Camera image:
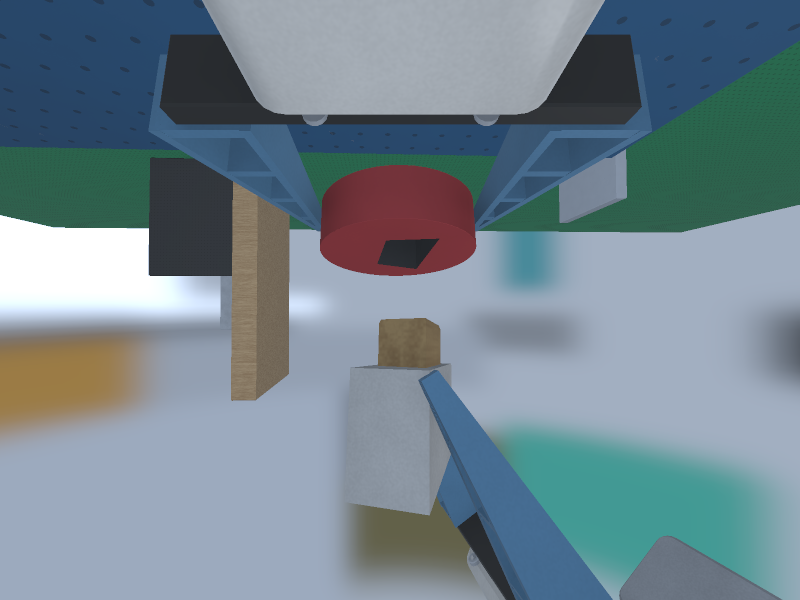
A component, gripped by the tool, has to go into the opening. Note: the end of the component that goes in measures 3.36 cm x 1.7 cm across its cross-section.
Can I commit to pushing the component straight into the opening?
No. Swing the component's tail end 3.7° to the near side, pivoting on its leading end. Turn it 25.5° clockwise, as seen from its tail end. Shift the component 2.4 mm left and 8.9 mm to the far side. Then slide it straight in.
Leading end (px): [411, 322]
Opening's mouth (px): [404, 254]
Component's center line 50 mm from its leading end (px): [410, 465]
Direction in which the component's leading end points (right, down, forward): [0.02, -0.99, 0.17]
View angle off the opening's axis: 69.4°
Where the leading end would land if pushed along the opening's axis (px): [409, 246]
